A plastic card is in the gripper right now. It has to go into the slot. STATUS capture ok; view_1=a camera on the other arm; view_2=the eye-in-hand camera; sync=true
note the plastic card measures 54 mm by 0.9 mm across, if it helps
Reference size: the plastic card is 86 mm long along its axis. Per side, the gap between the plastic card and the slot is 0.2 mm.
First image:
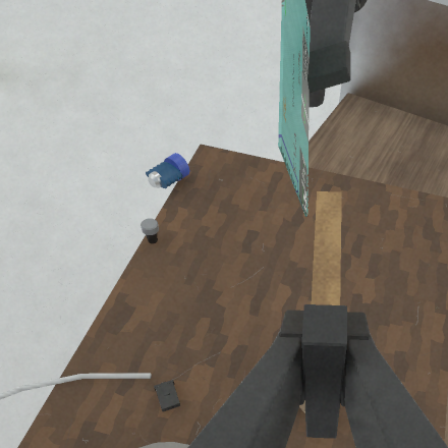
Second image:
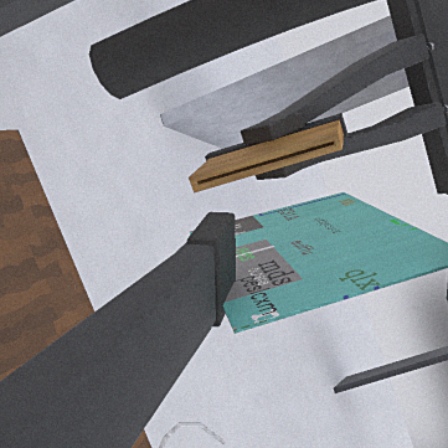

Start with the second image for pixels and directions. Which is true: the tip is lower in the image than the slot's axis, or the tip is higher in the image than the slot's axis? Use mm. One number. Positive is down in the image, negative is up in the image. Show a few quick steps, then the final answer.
Tip at (269, 212), slot at (264, 163)
Gap along the axis ≈ 29.5 mm
Pushed straight in, it lands at (279, 190)
Its miss has a component of 26.8 px down in the image
Scale that way ≈ 2.57 px/mm
Offset = 26.8 / 2.57 = 10.4 mm
So: 10.4

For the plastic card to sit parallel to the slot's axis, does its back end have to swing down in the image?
yes

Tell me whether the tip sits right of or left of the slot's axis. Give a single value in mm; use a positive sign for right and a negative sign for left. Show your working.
Tip at (269, 212), slot at (264, 163)
Gap along the axis ≈ 29.5 mm
Pushed straight in, it lands at (279, 190)
Its miss has a component of 13.9 px right
Scale that way ≈ 2.62 px/mm
Offset = 13.9 / 2.62 = 5.3 mm
So: 5.3

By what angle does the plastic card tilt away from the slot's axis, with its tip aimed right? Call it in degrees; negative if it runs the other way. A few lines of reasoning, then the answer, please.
Tip at (269, 212)
50 mm back along its center line: (311, 249)
If it were straight, that would be at (244, 266)
The difference has a component of 66.2 px right
At about 3.85 px/mm, that's 66.2 / 3.85 = 17.2 mm
Its back end leans asin(17.2 / 50) = 20° that way, so its tip points left
So: -20

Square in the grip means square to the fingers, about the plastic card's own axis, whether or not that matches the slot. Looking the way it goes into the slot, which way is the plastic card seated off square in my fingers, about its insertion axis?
Counterclockwise

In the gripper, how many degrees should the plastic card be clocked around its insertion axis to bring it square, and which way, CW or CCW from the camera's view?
13° CW

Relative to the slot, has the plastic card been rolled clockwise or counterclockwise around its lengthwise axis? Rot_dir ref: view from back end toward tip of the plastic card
clockwise

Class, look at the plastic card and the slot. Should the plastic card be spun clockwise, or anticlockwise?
anticlockwise

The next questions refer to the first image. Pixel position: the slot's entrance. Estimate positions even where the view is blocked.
(327, 261)

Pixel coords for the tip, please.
(295, 187)

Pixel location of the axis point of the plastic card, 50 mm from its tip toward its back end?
(297, 57)

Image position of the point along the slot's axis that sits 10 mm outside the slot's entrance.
(327, 236)

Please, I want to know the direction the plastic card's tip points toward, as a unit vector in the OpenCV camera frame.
[-0.01, 0.98, -0.20]

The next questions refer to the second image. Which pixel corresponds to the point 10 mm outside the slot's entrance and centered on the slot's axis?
(260, 169)

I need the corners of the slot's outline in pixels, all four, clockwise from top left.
(199, 181), (330, 142), (331, 145), (200, 184)

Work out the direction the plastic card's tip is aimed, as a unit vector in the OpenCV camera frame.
[-0.32, -0.20, 0.93]

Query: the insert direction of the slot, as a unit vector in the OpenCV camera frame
[0.03, -0.28, 0.96]

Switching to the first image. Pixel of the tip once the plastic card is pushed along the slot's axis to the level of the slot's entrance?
(289, 256)

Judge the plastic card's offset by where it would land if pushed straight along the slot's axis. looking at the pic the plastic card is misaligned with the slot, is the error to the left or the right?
to the left

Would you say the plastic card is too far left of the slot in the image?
Yes

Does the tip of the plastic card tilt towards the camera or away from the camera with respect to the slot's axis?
away

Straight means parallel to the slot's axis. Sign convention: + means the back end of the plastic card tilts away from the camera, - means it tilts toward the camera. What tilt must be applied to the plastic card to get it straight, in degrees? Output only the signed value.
+20
